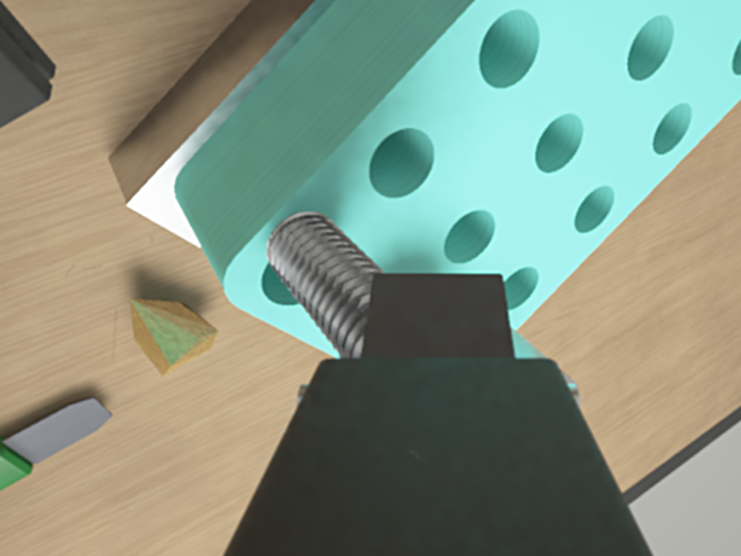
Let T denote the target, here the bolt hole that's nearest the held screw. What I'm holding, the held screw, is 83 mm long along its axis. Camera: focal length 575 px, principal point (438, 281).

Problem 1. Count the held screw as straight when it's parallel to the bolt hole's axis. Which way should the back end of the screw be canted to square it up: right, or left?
It should be canted left.
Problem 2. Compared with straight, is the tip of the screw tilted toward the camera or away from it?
The tip is tilted 2.2° away from the camera.
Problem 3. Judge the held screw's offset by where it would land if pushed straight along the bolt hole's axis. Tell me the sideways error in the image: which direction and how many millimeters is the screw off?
Right, 6 mm
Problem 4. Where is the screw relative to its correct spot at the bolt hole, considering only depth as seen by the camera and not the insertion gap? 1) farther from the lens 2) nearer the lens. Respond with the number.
2
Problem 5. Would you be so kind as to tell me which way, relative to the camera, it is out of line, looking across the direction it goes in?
Toward the camera
